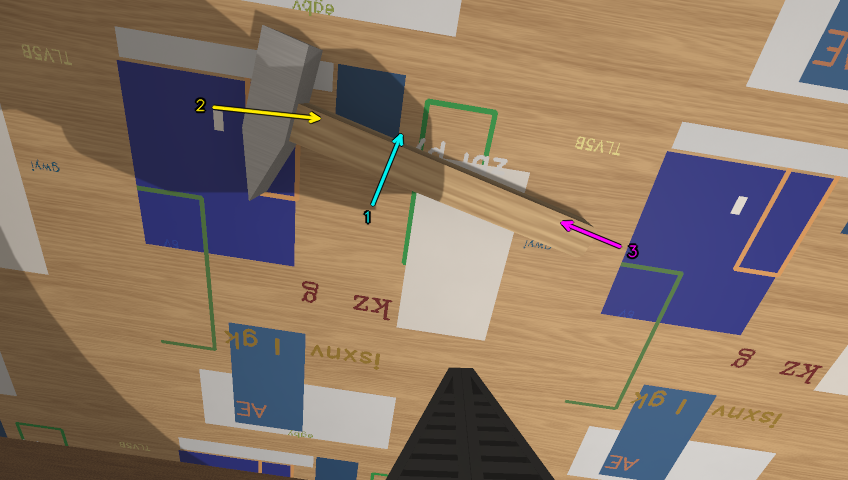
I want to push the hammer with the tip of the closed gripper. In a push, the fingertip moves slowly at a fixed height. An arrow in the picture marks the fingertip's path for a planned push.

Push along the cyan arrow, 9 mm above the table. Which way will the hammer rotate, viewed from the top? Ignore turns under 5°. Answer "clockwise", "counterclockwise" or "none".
counterclockwise
